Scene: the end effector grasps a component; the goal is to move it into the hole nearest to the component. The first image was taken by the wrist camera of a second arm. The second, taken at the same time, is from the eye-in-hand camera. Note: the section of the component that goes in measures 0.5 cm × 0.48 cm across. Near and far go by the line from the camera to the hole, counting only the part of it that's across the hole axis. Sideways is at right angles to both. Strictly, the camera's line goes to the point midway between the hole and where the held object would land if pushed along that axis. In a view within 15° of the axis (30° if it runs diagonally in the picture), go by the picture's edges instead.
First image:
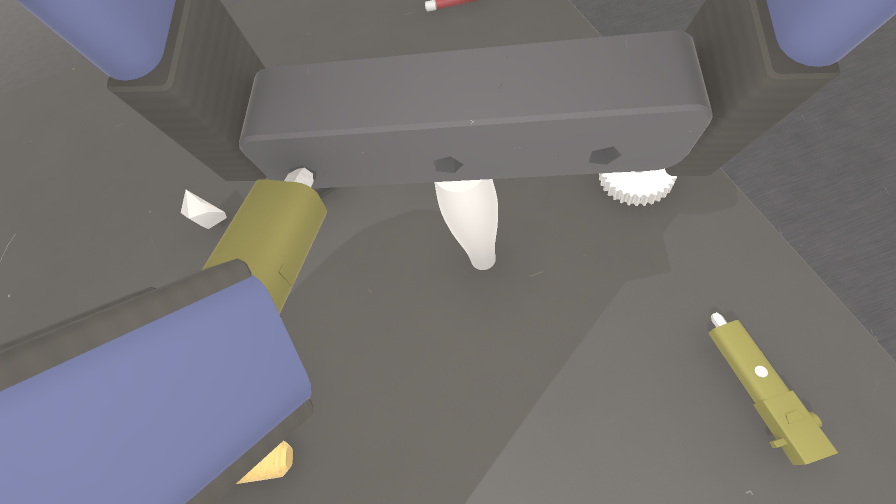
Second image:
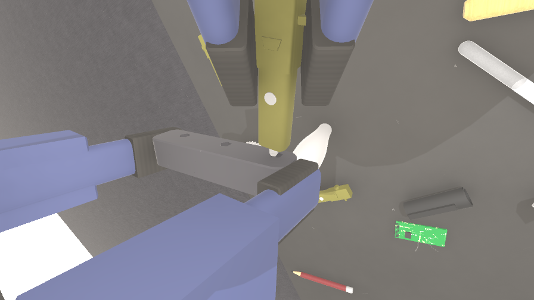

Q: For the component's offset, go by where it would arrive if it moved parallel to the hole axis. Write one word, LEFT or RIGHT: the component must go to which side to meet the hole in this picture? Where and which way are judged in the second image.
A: RIGHT
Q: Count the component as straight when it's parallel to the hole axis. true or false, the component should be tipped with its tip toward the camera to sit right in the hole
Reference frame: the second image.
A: true
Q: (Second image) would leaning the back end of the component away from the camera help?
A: yes
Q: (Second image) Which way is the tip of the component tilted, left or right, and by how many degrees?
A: Left, 2.7 degrees
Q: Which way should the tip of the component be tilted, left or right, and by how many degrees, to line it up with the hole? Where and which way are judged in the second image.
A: Right, 2.7 degrees
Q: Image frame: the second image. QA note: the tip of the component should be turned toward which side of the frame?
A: Right
